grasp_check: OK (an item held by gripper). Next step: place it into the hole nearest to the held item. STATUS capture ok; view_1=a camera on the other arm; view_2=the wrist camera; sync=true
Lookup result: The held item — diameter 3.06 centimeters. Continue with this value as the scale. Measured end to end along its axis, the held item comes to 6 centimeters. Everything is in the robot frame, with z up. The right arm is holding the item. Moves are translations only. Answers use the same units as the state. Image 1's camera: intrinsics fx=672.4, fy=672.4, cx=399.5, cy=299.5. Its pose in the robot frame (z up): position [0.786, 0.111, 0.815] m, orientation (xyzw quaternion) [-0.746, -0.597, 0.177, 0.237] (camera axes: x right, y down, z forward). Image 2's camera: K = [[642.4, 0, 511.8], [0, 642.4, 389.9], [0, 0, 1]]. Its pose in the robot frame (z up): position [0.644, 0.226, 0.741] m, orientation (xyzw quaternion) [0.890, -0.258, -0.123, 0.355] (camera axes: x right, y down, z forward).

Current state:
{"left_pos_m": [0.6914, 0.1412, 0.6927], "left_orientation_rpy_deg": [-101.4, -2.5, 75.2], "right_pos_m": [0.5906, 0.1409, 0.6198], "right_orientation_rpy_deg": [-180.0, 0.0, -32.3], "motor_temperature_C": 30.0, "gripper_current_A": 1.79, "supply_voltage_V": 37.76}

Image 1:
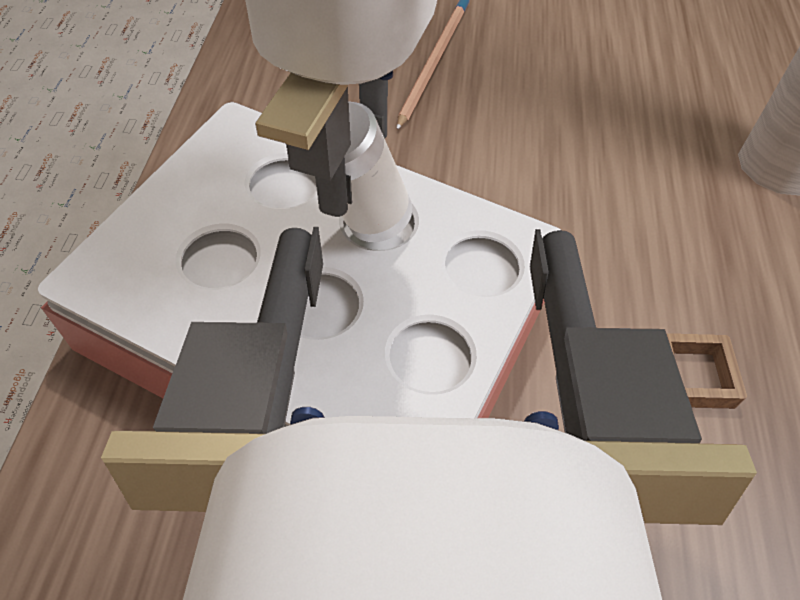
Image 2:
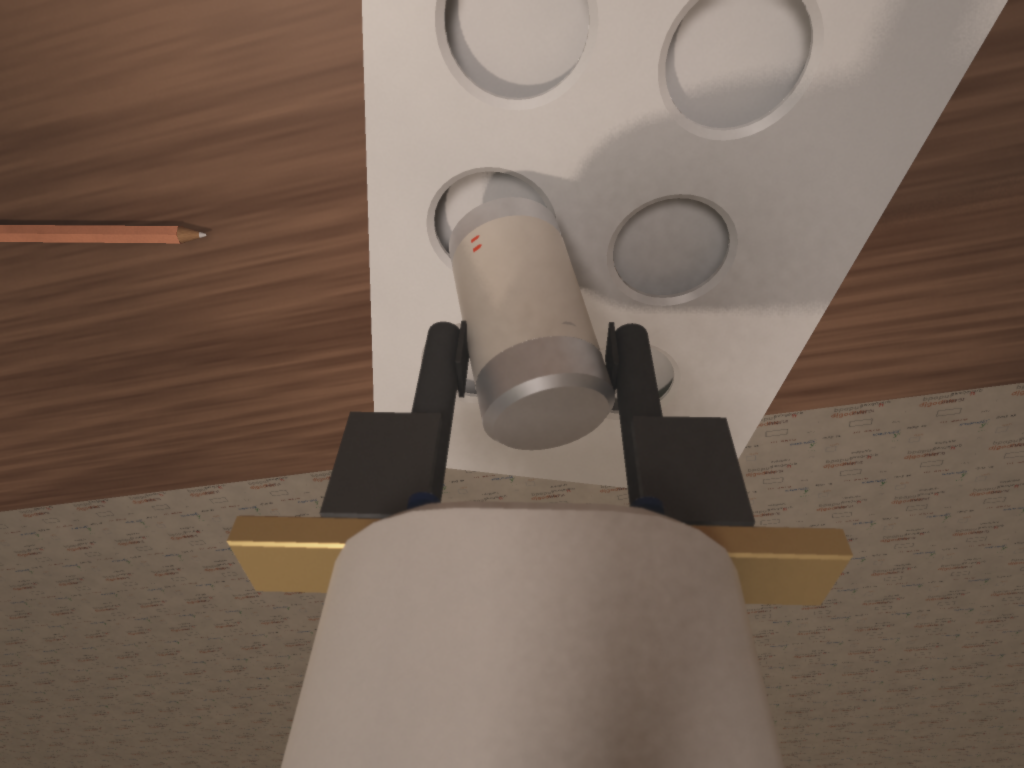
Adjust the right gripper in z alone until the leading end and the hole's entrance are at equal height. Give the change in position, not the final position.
[0.0000, 0.0000, -0.0079]
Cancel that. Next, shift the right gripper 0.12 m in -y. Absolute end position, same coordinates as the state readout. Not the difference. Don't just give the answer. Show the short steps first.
Now at [0.5906, 0.1409, 0.6198]
Move by [0.0000, -0.1200, 0.0000]
x: 0.5906 + 0.0000 = 0.5906
y: 0.1409 - 0.1200 = 0.0209
z: 0.6198 + 0.0000 = 0.6198
So: [0.5906, 0.0209, 0.6198]
